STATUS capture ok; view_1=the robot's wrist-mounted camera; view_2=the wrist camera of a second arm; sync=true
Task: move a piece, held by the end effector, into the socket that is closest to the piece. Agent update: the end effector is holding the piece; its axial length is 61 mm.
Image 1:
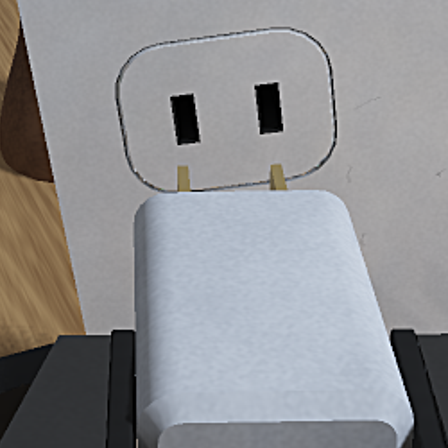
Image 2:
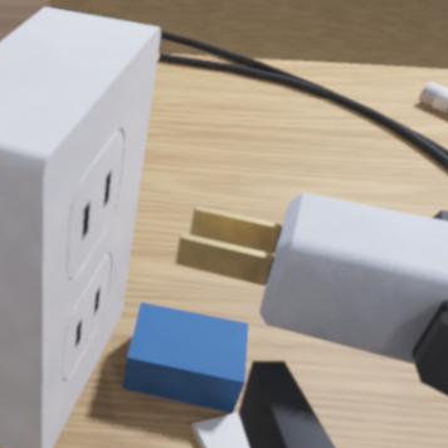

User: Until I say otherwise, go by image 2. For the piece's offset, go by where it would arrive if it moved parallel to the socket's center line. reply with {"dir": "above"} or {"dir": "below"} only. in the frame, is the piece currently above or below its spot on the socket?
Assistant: {"dir": "below"}

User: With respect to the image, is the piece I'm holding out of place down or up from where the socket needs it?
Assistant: down

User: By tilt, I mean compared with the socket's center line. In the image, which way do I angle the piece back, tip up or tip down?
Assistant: Tip up

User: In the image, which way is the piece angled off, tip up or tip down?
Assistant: Tip down
